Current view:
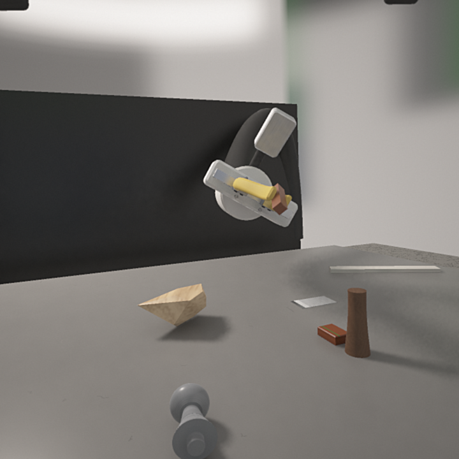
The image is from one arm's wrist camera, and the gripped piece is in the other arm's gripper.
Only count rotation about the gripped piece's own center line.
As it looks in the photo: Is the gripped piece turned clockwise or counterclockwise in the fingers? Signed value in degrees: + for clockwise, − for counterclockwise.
15
